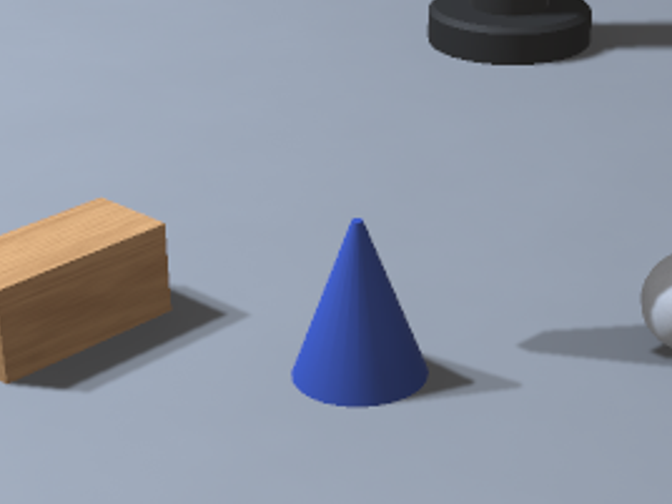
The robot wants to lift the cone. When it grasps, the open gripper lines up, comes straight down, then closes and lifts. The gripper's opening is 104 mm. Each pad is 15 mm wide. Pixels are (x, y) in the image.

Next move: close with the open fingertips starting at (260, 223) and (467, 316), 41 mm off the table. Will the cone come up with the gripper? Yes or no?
Yes
